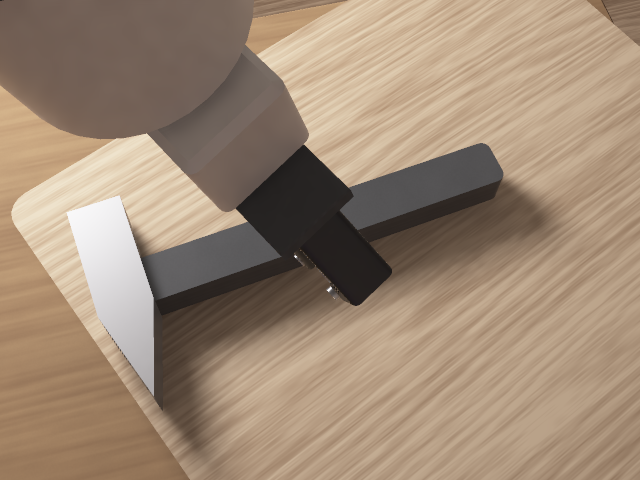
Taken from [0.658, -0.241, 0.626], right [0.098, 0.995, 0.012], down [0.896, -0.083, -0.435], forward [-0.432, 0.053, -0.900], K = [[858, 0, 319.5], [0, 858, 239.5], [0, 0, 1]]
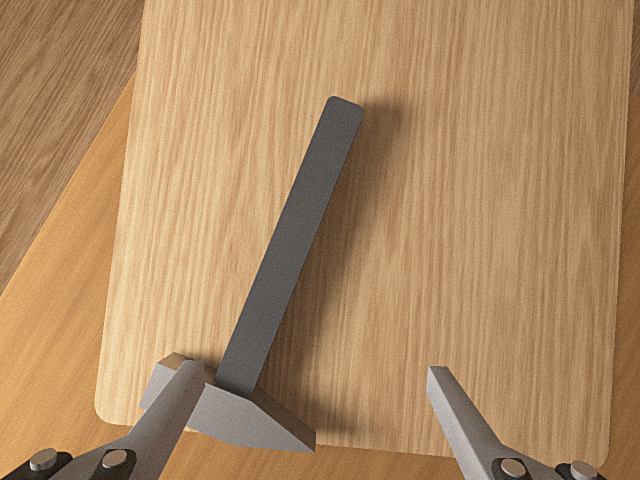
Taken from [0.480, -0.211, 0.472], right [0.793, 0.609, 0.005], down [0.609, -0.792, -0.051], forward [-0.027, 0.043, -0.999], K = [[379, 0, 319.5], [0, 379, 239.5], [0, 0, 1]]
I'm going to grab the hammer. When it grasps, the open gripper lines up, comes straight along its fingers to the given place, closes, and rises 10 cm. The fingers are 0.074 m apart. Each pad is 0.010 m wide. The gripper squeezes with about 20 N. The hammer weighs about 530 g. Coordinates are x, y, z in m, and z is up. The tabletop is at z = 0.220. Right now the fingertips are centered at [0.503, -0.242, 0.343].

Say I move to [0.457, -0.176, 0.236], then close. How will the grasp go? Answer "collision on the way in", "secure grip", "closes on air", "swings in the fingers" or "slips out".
swings in the fingers
